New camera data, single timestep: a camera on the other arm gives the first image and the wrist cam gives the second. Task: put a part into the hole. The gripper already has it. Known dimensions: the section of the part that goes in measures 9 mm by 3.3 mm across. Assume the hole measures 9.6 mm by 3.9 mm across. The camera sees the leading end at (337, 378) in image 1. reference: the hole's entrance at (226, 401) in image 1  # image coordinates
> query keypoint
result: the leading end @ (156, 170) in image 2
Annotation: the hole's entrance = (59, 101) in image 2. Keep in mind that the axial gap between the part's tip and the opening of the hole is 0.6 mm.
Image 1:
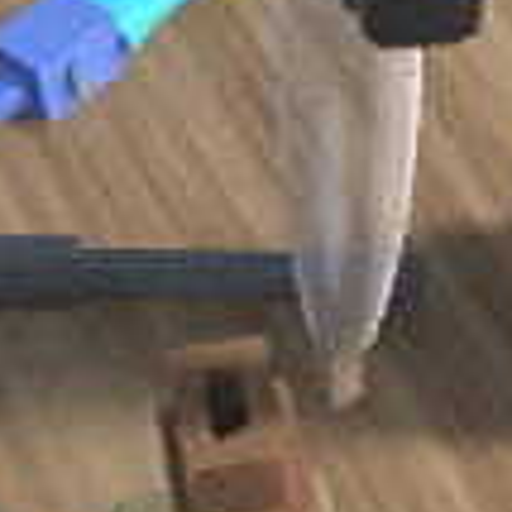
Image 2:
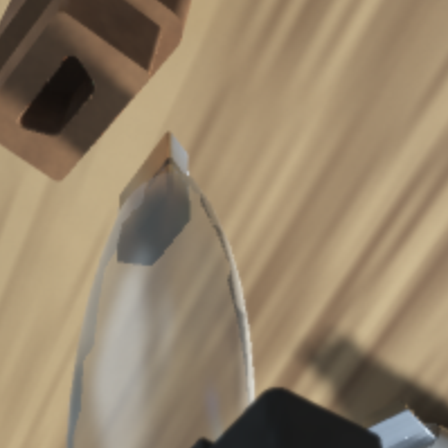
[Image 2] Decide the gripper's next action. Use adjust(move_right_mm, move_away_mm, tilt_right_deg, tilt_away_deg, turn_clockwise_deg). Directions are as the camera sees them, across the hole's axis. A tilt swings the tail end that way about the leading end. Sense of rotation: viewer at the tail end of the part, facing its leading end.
adjust(-10.7, -3.7, -7, 4, 3)
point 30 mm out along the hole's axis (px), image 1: (191, 171)
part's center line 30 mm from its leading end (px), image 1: (347, 117)
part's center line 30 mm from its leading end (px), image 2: (157, 378)
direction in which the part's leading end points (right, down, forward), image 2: [0.00, -0.65, 0.76]
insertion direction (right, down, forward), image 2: [0.14, -0.67, 0.73]
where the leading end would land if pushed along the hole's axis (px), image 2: (157, 167)
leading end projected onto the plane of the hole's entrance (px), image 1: (337, 382)
